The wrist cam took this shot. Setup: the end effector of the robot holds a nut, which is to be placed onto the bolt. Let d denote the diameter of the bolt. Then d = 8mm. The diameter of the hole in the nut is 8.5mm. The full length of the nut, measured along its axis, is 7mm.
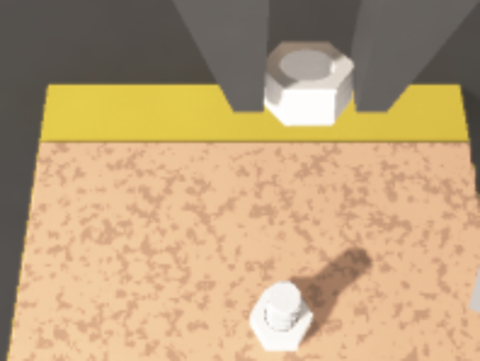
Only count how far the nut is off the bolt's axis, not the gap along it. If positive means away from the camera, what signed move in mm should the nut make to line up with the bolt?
-5.6 mm

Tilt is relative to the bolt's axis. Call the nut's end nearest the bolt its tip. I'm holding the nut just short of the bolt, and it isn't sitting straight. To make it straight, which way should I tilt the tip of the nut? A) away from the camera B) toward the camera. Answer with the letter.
A
